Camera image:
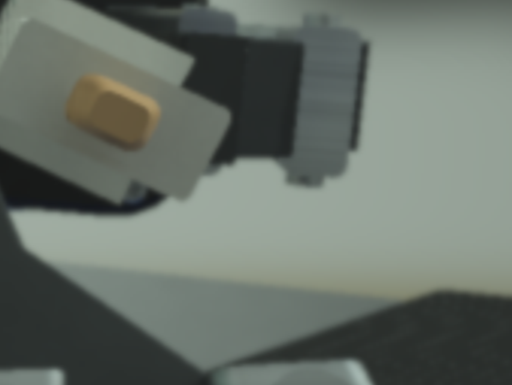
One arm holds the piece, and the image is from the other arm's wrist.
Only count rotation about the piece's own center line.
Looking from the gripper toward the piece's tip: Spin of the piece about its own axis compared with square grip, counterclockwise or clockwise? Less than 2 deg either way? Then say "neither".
Counterclockwise
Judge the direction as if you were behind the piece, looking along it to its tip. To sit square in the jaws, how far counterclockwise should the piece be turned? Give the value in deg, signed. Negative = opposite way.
-21
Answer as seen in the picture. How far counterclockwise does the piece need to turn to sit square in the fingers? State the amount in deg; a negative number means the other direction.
21
